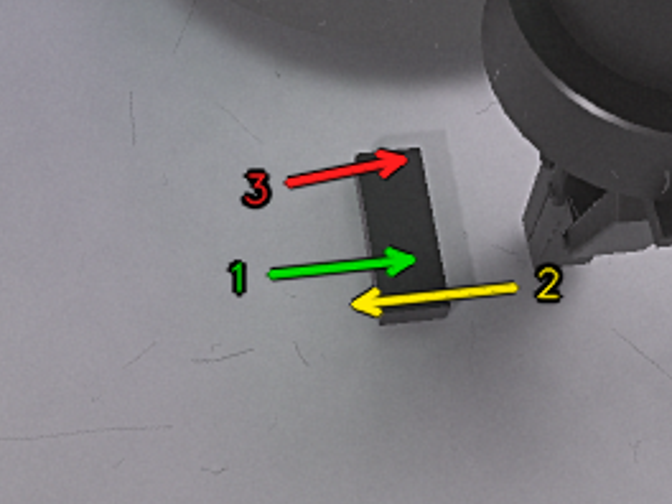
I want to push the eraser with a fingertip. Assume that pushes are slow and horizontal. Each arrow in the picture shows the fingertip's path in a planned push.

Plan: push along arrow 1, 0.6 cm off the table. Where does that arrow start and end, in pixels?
From (272, 274) to (410, 259)

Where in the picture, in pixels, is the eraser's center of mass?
(399, 234)

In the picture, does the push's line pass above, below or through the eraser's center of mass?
Below it

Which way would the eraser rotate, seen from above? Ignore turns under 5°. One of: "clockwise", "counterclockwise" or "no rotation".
counterclockwise
